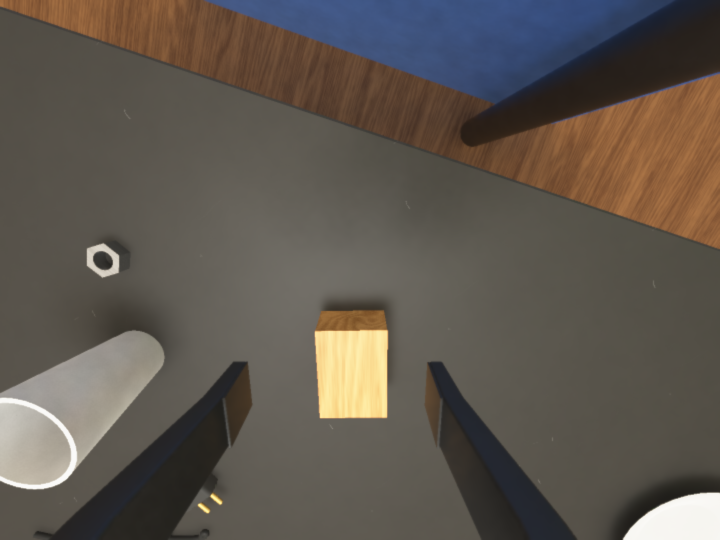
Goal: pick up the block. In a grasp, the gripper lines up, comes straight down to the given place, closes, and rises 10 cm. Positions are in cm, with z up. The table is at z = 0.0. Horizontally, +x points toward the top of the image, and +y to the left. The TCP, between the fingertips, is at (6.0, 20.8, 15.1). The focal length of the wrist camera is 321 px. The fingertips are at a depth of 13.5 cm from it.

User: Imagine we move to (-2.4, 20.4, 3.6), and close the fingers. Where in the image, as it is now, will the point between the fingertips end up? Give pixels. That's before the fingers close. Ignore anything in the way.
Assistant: (353, 388)

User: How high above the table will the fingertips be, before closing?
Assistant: 3.6 cm

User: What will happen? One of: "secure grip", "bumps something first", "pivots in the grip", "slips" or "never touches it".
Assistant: secure grip

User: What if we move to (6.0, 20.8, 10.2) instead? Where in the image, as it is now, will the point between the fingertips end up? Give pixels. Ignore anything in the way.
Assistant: (344, 331)

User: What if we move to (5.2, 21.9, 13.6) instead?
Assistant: (317, 379)

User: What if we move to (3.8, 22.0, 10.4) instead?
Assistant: (323, 367)

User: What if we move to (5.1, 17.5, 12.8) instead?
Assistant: (408, 372)

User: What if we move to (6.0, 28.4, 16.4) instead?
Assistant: (137, 403)

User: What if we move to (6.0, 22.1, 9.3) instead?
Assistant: (322, 324)

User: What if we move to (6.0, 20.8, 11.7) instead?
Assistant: (342, 344)
